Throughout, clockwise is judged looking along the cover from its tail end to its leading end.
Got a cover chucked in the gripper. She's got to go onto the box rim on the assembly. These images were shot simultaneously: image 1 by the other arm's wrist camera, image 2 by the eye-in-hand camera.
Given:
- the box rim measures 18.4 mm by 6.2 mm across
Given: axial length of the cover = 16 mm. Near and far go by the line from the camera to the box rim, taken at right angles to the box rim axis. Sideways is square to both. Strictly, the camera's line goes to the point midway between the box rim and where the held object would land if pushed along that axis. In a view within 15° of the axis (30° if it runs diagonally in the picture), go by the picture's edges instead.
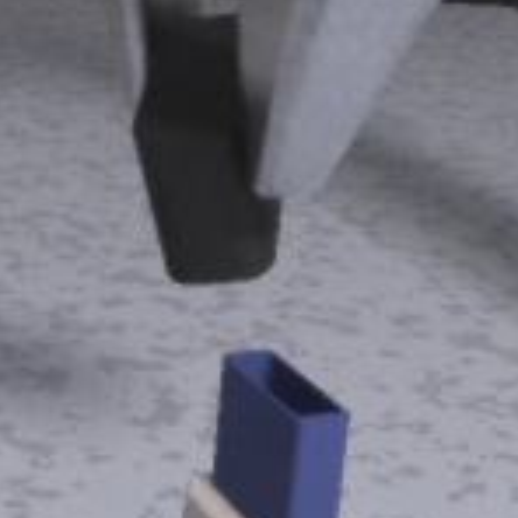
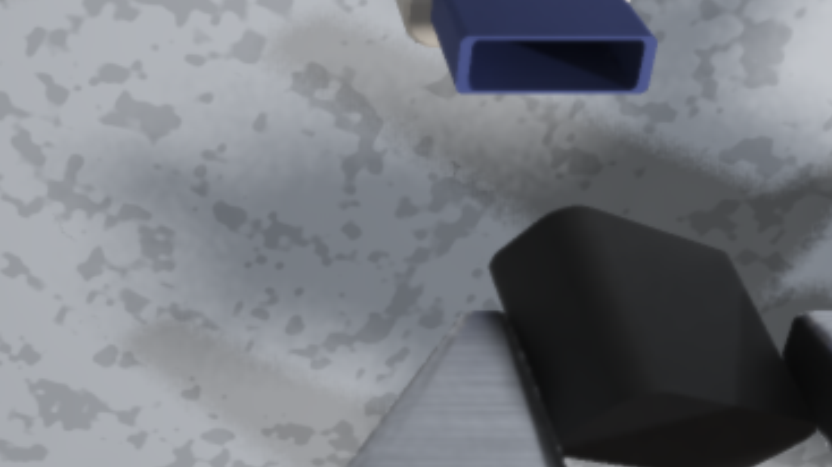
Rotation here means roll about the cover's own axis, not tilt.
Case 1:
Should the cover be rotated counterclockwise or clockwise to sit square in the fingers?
Counterclockwise

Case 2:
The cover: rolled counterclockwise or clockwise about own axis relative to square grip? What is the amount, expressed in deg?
34° clockwise
